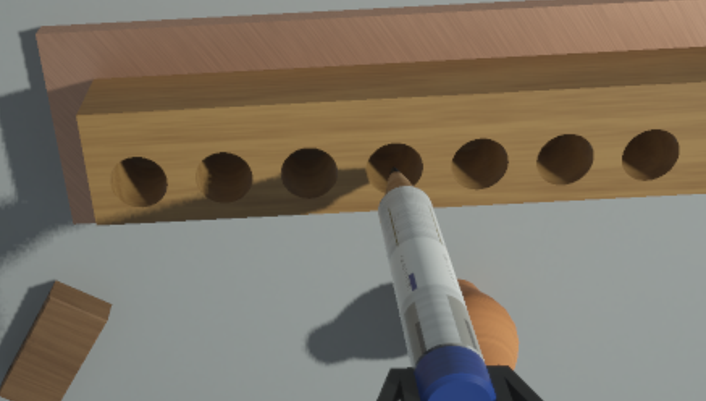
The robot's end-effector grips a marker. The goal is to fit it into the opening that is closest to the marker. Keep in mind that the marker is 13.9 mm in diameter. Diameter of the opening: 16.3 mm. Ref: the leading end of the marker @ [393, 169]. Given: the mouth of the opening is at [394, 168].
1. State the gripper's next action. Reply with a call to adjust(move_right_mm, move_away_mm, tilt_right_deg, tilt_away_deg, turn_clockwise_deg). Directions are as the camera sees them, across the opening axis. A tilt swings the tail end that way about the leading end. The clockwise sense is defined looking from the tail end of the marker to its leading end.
adjust(0.3, 0.1, 0, 2, 0)
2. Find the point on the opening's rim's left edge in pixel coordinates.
[366, 176]
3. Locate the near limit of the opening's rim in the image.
[388, 144]
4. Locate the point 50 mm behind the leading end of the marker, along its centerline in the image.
[419, 261]
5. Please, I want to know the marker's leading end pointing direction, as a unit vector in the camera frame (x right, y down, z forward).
[-0.02, -0.46, 0.89]
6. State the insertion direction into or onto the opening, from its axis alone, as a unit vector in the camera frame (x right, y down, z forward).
[-0.02, -0.48, 0.88]
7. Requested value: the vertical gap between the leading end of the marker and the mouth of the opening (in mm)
0 mm
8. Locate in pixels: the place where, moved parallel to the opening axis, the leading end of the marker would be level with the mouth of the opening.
[393, 168]
